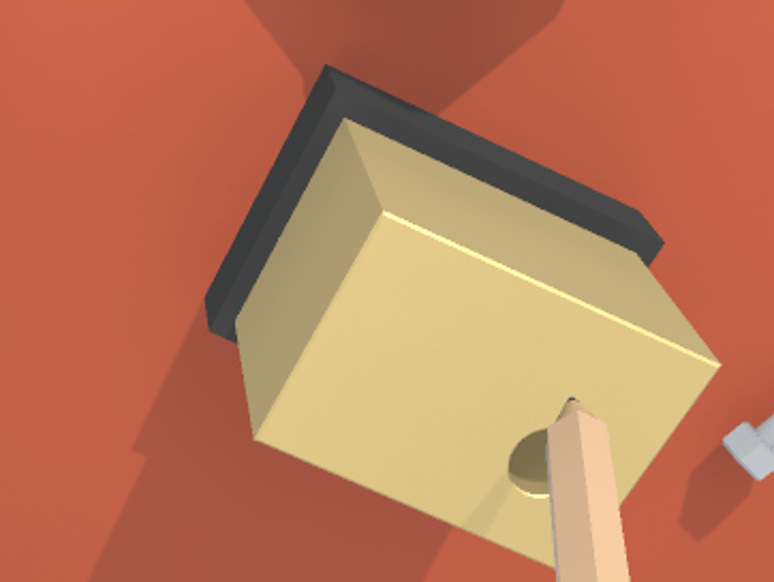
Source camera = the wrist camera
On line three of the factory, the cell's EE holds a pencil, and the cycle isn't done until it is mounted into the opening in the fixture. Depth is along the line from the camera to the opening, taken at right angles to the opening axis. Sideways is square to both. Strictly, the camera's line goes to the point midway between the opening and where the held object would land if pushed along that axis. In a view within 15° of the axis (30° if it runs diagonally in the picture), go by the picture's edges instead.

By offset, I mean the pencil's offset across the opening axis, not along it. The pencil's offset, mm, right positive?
6 mm
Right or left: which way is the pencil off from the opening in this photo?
It's off to the right.
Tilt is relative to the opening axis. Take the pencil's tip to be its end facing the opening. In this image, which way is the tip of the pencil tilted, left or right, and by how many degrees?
Right, 8 degrees
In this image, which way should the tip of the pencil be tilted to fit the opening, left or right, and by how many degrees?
Left, 8 degrees
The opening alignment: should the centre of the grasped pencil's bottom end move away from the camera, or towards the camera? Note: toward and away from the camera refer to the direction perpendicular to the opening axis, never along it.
Away
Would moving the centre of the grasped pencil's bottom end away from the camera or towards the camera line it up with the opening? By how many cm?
Away, 0.9 cm
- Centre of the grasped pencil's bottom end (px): (571, 399)
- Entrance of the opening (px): (546, 462)
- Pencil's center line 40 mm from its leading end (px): (587, 539)
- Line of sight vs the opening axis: 27°
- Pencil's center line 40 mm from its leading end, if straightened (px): (649, 540)
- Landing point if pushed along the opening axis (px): (563, 385)
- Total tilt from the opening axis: 9°
